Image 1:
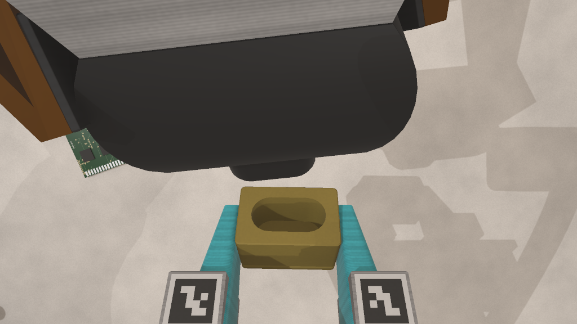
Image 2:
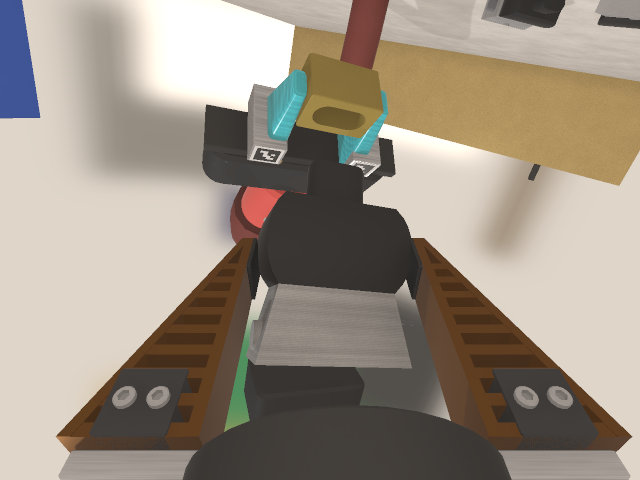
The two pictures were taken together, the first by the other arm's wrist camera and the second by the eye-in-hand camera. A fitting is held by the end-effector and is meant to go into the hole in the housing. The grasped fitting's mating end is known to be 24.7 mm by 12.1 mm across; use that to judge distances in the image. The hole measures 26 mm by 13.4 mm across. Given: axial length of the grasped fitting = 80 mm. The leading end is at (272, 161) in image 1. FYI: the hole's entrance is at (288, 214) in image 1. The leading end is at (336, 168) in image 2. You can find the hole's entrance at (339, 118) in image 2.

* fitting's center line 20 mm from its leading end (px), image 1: (263, 119)
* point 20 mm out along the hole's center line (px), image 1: (288, 181)
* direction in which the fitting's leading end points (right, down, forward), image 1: [0.08, 0.50, 0.86]
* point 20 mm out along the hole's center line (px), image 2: (342, 156)
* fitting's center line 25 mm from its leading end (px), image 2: (333, 224)
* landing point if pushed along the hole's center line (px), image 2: (331, 114)
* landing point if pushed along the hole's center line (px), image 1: (275, 209)

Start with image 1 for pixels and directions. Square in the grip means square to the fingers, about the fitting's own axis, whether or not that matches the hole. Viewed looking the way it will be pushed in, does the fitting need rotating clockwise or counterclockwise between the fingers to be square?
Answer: counterclockwise

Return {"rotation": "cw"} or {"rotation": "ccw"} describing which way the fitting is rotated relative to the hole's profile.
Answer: {"rotation": "ccw"}

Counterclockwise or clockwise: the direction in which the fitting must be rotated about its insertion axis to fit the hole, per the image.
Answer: clockwise

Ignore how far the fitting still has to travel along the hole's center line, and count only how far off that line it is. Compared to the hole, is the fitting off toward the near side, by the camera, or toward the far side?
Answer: Toward the far side, 2.1 mm.

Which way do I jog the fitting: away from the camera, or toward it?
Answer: toward

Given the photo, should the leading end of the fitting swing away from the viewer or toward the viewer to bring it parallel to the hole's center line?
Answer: toward

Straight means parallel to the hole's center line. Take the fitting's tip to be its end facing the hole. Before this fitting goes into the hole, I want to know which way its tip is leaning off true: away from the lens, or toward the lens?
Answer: Away from the lens

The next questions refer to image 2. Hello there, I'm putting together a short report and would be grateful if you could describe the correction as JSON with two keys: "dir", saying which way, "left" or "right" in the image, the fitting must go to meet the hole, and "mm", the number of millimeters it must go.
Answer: {"dir": "right", "mm": 3.2}
